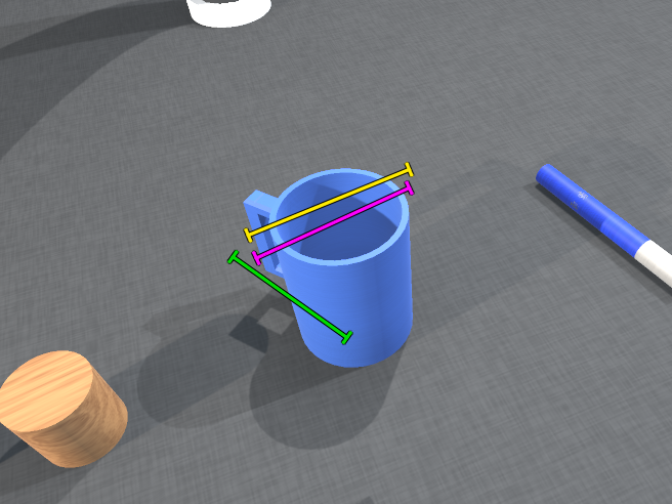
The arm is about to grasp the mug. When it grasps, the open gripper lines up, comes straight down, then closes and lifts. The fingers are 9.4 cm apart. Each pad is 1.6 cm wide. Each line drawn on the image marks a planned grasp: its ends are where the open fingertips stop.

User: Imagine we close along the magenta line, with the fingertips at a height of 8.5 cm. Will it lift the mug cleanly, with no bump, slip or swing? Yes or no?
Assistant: Yes
